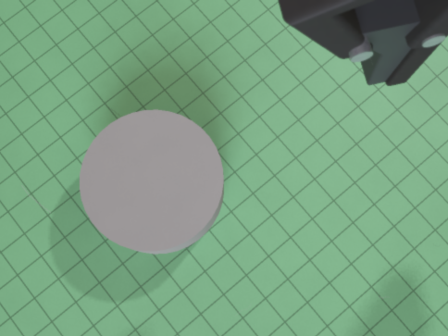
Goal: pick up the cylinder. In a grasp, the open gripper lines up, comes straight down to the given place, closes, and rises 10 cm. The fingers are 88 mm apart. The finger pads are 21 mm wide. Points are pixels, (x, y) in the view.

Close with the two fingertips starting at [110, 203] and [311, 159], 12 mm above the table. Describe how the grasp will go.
A finger hits the cylinder on the way in.
